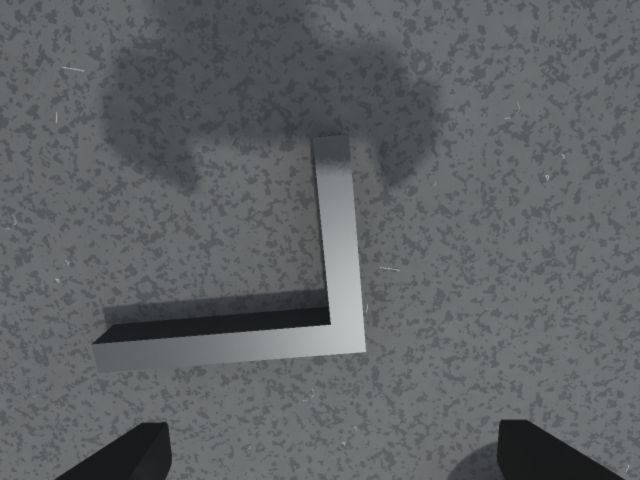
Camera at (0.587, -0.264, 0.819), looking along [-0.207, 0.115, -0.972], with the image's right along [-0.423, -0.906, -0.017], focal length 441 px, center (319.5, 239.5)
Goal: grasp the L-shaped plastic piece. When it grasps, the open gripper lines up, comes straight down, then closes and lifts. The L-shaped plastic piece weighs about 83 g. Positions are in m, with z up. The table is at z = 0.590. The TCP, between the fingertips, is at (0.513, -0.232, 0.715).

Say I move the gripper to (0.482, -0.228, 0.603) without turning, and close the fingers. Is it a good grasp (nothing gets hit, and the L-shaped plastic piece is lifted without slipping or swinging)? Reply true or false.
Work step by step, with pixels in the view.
Open fingertips: (266, 347) and (432, 346)
Their height above the table: 0.013 m
Way in: a finger hits the L-shaped plastic piece at (263, 359).
Answer: false

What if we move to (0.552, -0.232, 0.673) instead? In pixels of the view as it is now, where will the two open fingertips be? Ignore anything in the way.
(157, 271) and (413, 268)

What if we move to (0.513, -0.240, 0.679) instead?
(227, 362) and (482, 359)

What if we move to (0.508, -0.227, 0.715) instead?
(165, 460) and (488, 458)
